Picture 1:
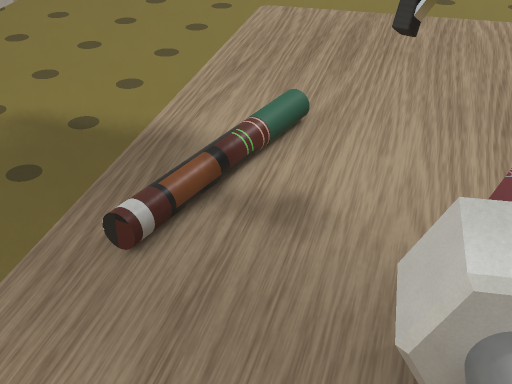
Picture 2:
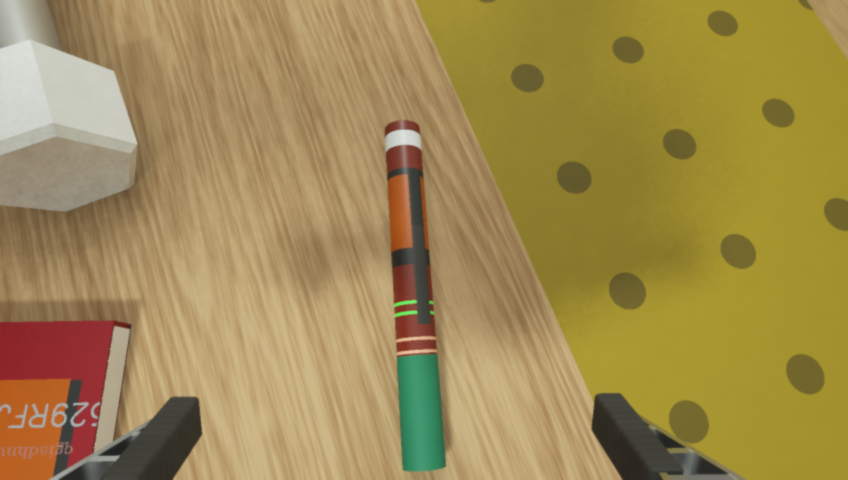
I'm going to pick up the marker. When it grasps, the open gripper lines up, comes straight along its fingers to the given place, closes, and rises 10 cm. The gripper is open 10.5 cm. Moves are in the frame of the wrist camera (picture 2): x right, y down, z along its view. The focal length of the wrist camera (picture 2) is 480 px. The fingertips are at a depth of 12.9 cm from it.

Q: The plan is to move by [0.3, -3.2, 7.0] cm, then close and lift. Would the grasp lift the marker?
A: Yes

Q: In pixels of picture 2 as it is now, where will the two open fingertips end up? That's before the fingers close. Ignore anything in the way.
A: [286, 274] and [539, 275]
